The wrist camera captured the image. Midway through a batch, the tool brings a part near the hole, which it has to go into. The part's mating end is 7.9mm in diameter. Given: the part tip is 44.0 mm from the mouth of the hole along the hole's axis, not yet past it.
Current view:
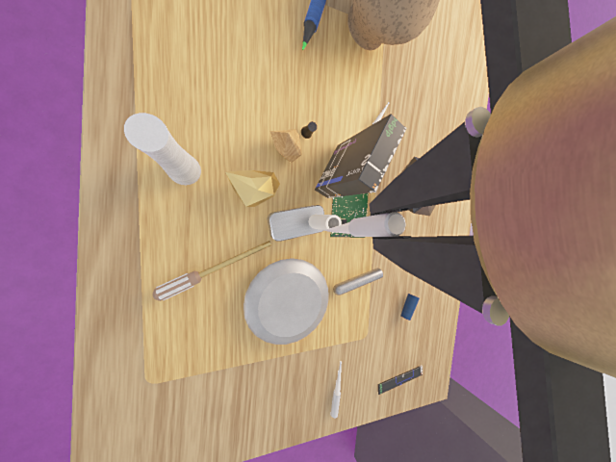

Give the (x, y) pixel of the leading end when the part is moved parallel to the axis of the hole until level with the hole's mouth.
[307, 226]
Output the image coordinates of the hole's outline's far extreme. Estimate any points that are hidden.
[339, 224]
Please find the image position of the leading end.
[327, 230]
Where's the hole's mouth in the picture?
[333, 223]
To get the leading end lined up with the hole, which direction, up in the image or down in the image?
Up
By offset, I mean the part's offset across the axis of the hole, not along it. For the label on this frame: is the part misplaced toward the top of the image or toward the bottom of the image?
Bottom
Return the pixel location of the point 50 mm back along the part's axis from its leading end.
[359, 227]
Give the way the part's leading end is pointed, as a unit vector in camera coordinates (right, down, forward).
[-0.26, 0.03, 0.96]
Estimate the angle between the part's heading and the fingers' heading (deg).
0°
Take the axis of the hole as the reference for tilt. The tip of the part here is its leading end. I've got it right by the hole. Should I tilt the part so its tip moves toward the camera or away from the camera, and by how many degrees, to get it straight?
Tip toward the camera, 6°
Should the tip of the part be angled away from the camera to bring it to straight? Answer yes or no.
no
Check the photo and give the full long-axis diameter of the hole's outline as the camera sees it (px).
13 px
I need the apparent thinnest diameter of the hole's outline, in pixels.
11 px
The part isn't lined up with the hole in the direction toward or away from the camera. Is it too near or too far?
Too near
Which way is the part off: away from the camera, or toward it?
toward
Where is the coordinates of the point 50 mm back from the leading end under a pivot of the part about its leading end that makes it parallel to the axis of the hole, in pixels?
[367, 237]
